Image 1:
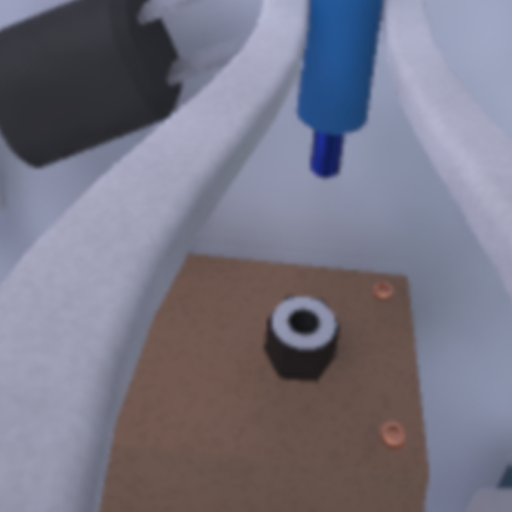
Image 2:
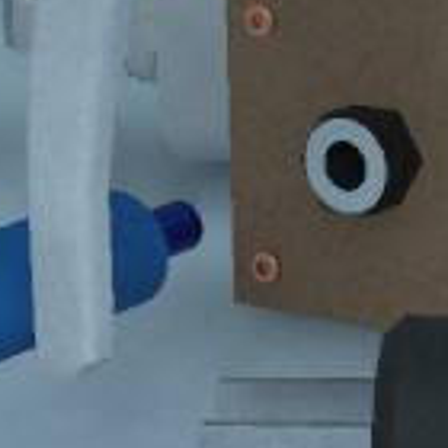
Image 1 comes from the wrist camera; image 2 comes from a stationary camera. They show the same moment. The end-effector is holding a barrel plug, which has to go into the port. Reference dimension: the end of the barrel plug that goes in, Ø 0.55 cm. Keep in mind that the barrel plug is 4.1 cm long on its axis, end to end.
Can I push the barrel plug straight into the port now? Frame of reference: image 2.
Yes. It's lined up and straight, so push it straight in.

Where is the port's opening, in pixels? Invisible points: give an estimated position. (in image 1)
[303, 322]

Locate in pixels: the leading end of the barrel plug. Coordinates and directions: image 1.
[324, 172]

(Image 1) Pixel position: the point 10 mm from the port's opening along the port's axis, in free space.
[310, 272]

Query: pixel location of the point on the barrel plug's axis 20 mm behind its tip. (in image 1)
[338, 64]

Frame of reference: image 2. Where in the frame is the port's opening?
[345, 166]

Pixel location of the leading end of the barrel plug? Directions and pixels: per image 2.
[186, 223]

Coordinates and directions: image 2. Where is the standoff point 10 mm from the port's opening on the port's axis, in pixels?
[295, 184]

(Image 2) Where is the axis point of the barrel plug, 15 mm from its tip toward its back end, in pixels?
[96, 257]

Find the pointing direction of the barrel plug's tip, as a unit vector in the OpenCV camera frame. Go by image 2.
[0.51, -0.21, 0.84]

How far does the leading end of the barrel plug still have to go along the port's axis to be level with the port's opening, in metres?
0.0299 m

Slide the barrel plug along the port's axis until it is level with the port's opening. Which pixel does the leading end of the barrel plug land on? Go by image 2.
[345, 164]

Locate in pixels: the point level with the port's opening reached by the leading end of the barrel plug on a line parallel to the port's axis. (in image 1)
[303, 322]
